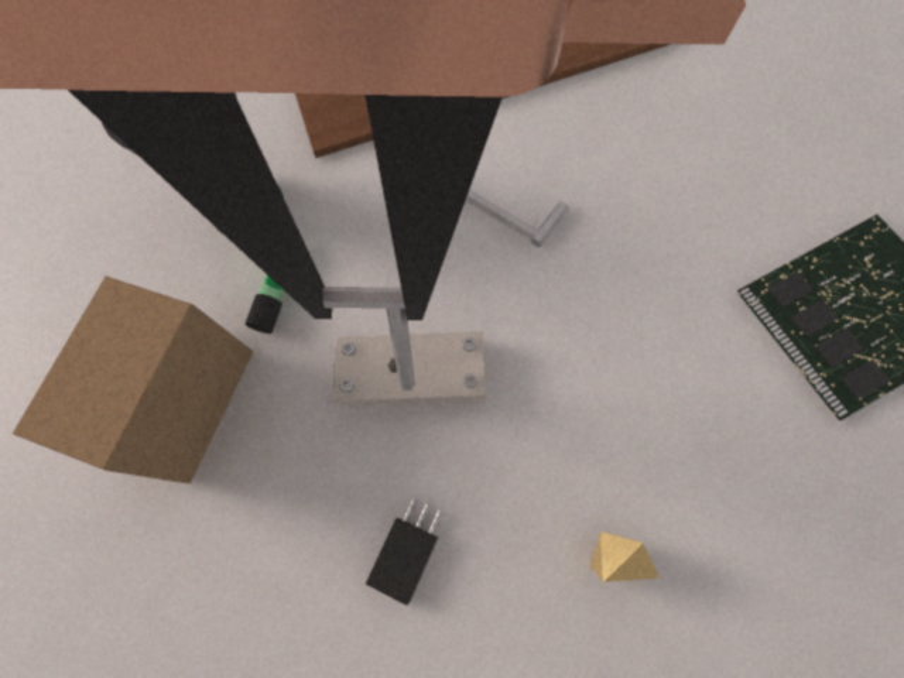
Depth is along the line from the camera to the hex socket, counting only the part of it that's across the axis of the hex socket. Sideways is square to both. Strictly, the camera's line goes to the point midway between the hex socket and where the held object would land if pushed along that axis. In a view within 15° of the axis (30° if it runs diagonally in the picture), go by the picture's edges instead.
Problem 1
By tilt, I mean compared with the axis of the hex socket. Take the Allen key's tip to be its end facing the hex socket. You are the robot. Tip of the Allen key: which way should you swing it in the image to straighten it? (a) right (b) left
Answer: a
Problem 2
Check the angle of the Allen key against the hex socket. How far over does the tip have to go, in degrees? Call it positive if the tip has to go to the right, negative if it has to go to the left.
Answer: +8°
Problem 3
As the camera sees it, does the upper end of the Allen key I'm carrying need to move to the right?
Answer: No
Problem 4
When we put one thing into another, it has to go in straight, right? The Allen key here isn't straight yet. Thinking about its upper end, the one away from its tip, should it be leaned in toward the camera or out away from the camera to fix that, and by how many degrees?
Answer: In toward the camera, 8 degrees.
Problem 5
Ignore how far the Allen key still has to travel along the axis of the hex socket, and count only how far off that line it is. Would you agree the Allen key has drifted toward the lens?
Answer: Yes
